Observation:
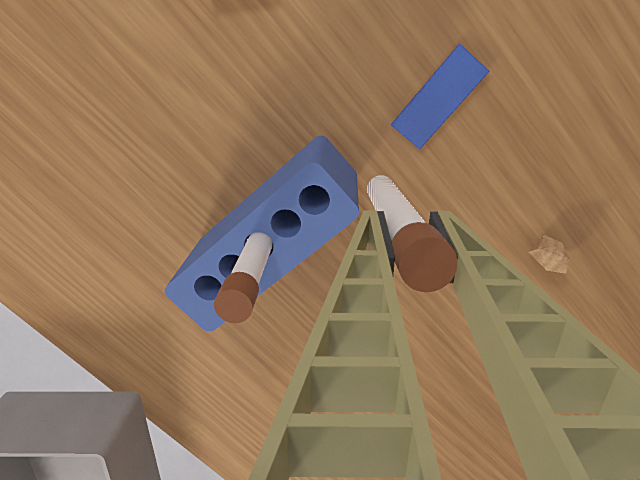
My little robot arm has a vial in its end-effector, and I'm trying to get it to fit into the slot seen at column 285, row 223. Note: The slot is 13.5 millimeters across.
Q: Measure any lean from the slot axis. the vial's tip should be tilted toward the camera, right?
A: yes
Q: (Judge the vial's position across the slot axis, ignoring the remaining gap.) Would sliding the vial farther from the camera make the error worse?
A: No
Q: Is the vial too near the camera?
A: Yes
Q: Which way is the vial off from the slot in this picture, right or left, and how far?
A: Right, 39 mm
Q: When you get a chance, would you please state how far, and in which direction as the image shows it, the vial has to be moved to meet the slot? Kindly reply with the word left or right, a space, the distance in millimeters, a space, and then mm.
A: left 39 mm
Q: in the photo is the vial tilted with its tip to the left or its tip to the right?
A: left
